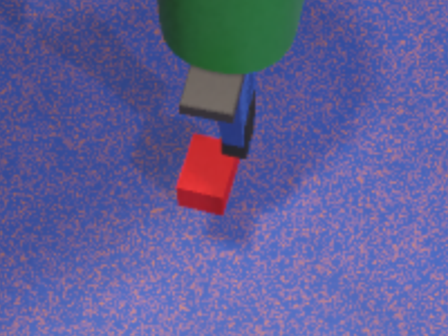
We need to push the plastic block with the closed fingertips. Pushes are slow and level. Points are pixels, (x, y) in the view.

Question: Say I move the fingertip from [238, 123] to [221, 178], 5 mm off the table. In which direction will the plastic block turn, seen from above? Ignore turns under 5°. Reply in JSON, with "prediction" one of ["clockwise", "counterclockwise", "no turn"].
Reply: {"prediction": "clockwise"}
